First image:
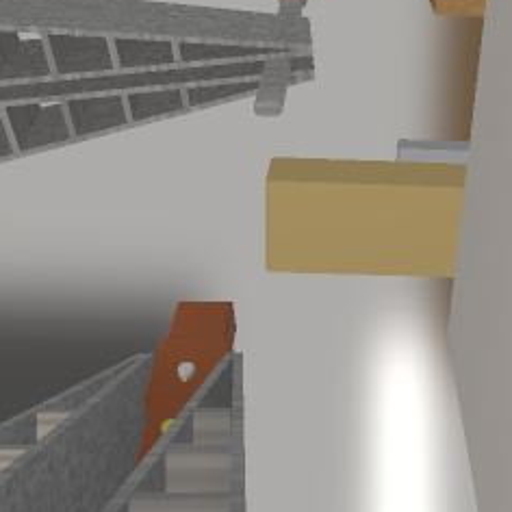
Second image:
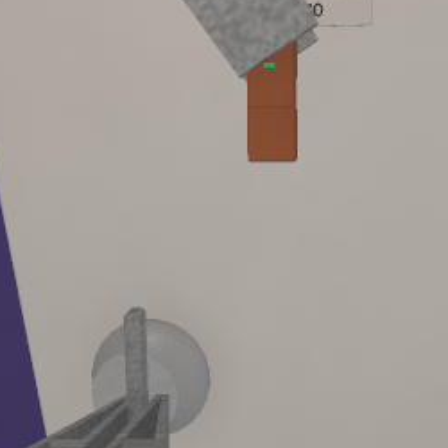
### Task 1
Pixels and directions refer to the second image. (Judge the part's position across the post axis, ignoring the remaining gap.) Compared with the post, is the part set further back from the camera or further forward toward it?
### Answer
Further forward
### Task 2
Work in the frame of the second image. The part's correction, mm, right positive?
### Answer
-26 mm
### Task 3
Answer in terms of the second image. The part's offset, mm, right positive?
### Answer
26 mm
